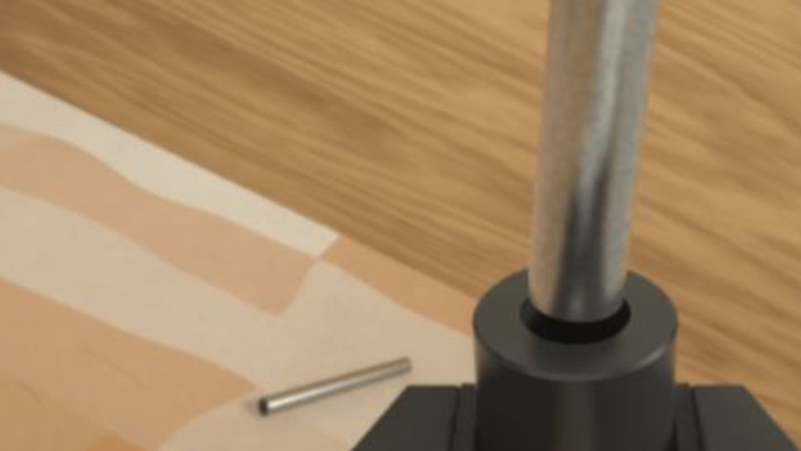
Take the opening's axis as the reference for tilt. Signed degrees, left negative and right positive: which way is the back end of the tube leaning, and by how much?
+5°
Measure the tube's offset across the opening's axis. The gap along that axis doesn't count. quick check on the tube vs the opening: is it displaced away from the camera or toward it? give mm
toward the camera, 0.7 mm
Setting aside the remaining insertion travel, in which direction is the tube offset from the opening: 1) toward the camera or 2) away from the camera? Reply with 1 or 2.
1
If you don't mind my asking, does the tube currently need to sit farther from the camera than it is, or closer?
farther
